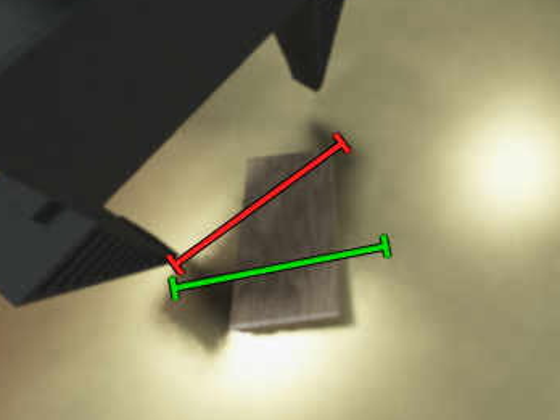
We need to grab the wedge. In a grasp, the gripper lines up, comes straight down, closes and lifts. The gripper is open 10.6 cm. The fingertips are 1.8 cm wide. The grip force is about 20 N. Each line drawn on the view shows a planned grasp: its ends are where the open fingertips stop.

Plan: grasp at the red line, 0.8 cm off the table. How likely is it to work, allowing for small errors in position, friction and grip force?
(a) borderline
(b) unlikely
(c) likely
b
